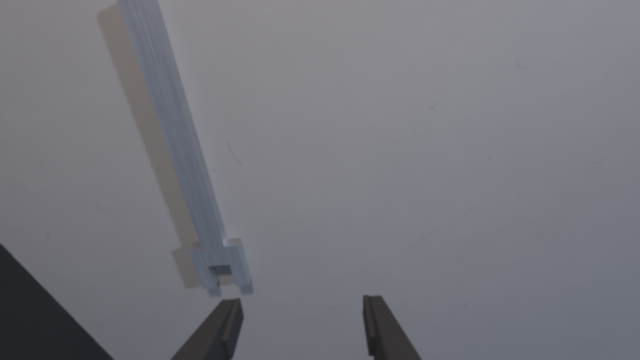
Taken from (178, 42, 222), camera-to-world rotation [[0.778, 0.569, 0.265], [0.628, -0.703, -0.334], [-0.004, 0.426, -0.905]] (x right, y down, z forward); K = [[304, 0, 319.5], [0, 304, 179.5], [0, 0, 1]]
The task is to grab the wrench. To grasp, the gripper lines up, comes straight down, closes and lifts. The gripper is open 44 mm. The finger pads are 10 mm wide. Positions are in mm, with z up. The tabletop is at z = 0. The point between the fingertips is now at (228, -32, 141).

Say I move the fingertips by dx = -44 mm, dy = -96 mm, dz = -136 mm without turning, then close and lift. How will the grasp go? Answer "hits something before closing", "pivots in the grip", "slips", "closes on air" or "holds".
holds

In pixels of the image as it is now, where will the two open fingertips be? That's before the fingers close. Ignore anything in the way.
(173, 216) and (225, 215)

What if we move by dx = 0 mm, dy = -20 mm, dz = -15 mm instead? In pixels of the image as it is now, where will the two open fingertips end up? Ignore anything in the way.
(225, 305) and (326, 303)

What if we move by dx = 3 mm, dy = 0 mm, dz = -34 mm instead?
(264, 251) and (358, 249)

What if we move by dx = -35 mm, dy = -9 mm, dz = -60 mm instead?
(203, 194) and (287, 192)

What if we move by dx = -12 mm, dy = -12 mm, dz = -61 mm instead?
(237, 220) and (317, 218)

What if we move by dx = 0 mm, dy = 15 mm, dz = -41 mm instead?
(279, 218) and (372, 215)

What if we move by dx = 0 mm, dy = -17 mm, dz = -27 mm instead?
(236, 281) and (330, 278)

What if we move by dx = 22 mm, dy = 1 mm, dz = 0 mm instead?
(292, 332) and (407, 330)
